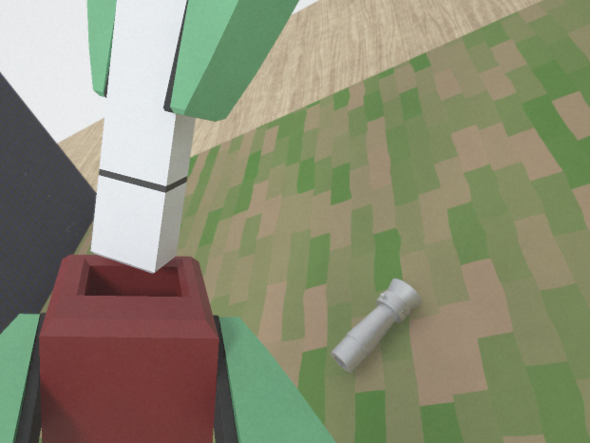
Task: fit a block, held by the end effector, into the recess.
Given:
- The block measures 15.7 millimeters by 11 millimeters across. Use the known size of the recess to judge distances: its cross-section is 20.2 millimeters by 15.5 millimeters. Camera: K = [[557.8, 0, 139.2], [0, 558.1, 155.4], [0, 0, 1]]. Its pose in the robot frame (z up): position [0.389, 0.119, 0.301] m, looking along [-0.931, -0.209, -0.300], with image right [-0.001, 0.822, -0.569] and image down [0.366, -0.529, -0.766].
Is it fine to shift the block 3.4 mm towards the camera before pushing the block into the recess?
No. Swing the block's tail end 5.5 degrees left, pivoting on its tip. Turn it 28.3 degrees counterclockwise, as seen from its tail end. Then make that move, and guide it straight in.

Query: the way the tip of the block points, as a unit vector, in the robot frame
[0.13, -0.66, -0.74]

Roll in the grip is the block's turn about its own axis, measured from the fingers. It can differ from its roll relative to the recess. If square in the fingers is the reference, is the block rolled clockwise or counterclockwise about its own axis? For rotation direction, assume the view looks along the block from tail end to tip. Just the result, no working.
counterclockwise

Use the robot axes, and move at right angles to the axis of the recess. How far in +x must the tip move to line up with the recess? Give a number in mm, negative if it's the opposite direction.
3.4

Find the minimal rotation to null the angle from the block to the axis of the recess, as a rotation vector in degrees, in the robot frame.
[5, 1, 1]

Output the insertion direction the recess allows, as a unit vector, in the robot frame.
[0.13, -0.58, -0.80]

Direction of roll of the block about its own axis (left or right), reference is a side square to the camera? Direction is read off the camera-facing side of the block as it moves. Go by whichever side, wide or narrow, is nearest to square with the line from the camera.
left
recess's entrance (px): (133, 275)
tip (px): (133, 256)
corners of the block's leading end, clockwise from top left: (95, 254), (116, 241), (171, 259), (152, 273)
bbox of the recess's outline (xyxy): [83, 260, 182, 293]
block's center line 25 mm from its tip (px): (147, 147)
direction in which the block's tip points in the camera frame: [-0.12, 0.96, 0.24]
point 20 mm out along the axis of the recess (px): (135, 187)
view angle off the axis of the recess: 64.0 degrees
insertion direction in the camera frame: [-0.02, 0.97, 0.24]
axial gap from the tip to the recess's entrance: 3.0 mm
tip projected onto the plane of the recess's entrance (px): (133, 269)
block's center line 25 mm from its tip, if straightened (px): (135, 146)
